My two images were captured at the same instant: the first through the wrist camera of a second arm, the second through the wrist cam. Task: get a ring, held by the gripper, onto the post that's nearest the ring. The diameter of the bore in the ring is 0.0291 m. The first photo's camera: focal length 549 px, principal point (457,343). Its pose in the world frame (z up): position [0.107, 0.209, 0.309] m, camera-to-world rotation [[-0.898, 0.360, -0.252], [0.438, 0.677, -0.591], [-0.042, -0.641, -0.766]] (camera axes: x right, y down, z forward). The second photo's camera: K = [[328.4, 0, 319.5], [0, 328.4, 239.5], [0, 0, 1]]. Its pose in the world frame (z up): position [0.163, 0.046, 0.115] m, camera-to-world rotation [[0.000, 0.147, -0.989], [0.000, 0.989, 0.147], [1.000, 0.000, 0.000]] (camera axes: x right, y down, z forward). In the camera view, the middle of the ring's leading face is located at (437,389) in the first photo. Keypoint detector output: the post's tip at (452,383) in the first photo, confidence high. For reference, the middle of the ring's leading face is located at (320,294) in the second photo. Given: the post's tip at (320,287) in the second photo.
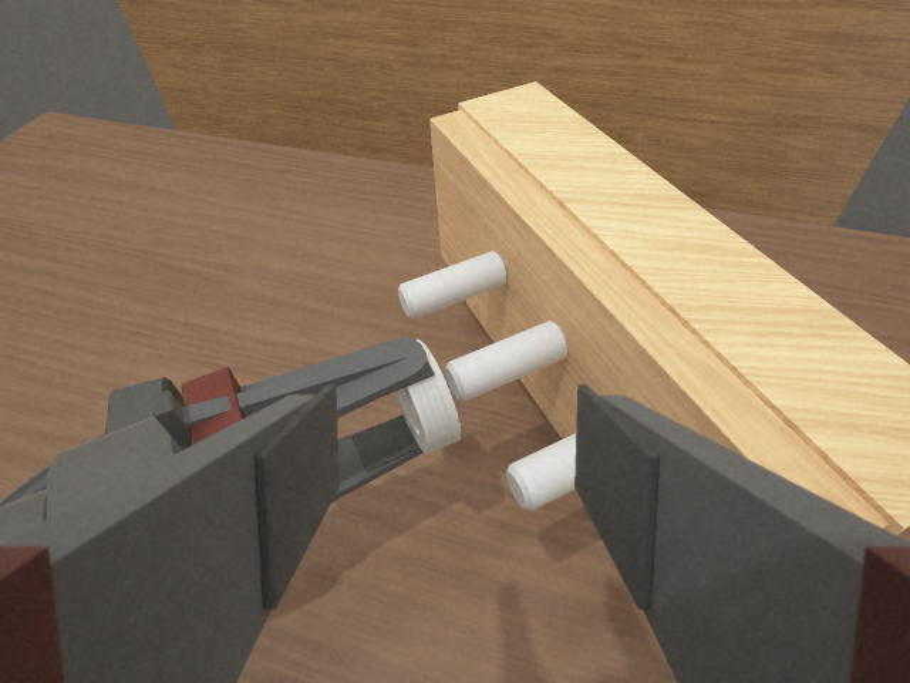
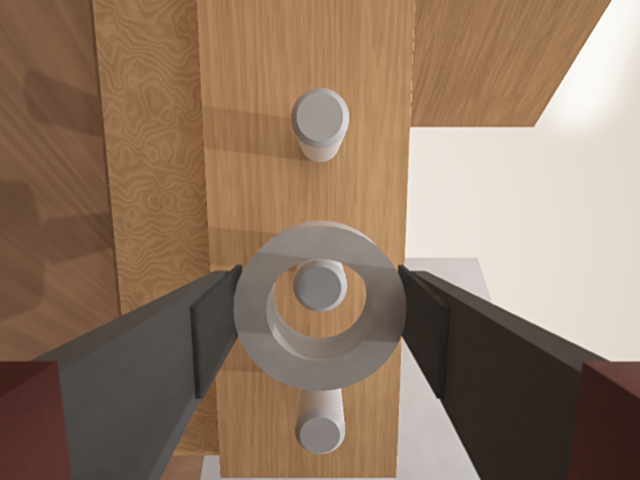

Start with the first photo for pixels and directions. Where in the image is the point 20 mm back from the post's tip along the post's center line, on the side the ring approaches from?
(409,401)

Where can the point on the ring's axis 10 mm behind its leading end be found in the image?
(416,398)

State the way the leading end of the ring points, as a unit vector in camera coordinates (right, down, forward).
[0.90, -0.36, 0.25]

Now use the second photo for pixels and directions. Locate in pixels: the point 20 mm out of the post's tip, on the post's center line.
(320,308)

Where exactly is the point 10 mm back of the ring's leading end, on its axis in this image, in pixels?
(320,305)

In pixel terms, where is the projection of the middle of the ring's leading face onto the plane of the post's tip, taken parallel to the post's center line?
(320,287)

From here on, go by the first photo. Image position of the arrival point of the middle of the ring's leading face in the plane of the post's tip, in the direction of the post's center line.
(452,383)
